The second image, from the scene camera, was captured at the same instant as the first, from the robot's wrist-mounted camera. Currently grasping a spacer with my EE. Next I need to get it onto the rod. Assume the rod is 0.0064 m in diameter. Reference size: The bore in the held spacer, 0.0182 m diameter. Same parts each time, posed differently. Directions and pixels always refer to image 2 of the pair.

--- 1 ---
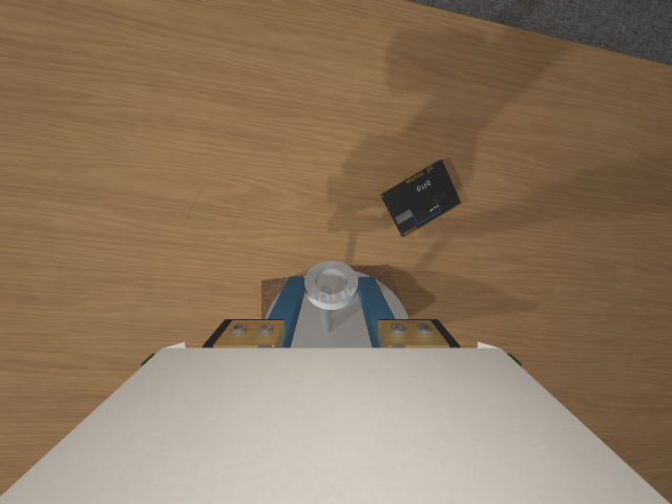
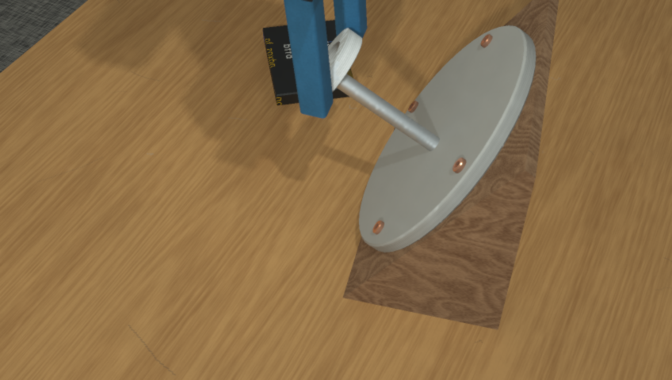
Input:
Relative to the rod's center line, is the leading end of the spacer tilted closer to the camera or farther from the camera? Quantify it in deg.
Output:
0°
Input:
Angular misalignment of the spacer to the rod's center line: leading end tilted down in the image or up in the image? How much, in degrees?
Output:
0°
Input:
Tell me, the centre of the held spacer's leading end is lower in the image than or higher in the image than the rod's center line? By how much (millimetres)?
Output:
Higher, 2.5 mm
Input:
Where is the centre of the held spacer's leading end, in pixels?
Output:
(339, 70)

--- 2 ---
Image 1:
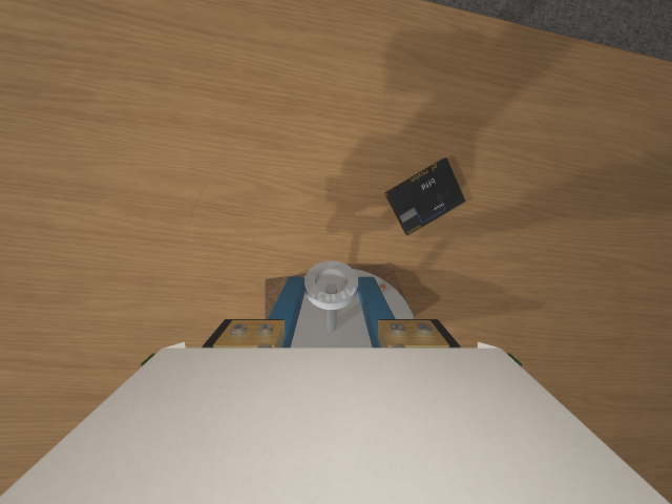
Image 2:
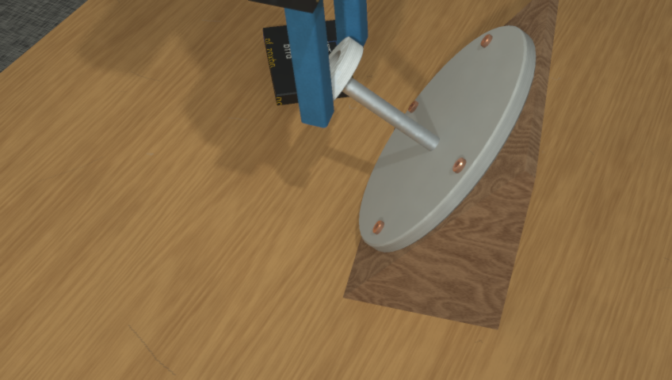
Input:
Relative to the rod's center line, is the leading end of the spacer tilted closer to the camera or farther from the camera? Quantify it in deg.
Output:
0°
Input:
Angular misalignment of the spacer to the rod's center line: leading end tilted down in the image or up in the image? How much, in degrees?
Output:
0°
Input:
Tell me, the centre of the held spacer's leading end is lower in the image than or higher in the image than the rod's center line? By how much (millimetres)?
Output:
0.0 mm
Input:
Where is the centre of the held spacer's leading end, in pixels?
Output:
(340, 79)
